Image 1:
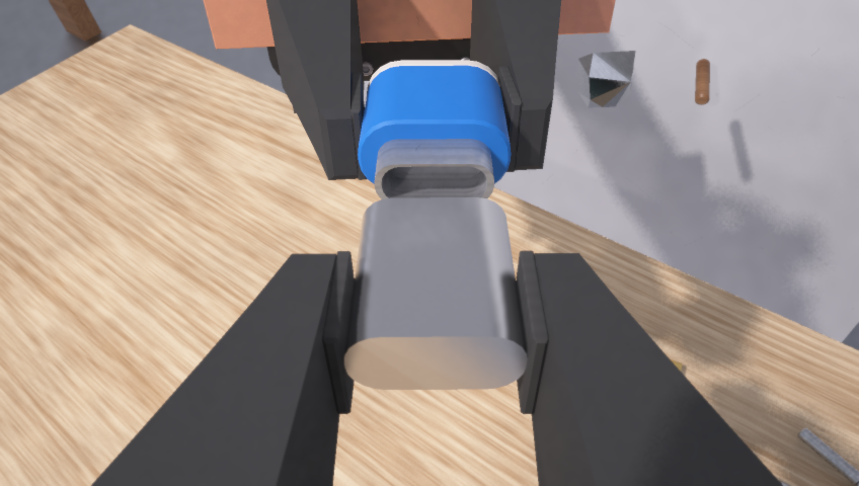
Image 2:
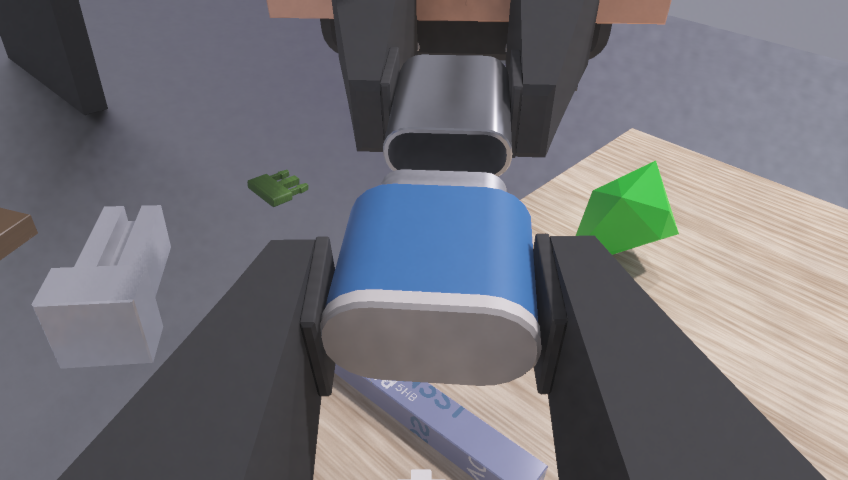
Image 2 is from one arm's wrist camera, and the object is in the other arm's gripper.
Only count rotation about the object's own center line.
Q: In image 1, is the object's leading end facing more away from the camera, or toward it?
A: away
